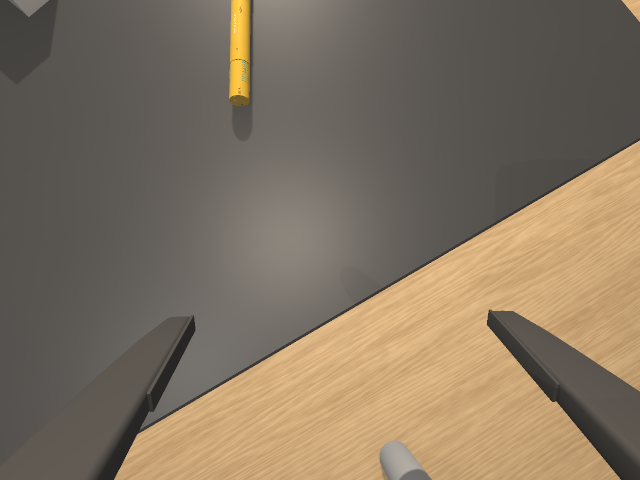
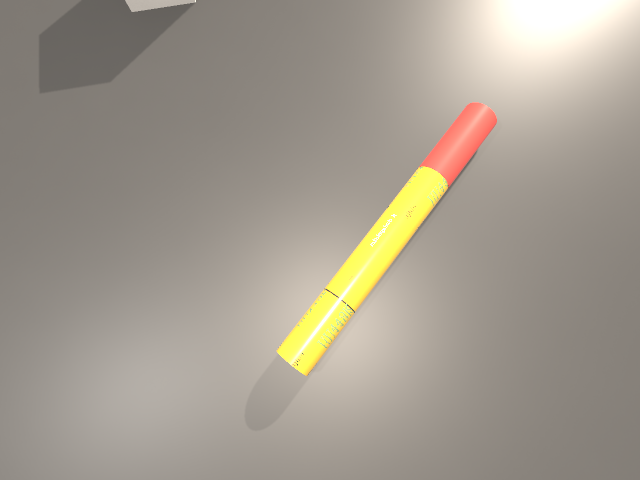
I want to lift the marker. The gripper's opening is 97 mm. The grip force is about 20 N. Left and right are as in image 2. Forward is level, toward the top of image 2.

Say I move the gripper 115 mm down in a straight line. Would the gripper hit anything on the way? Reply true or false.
false
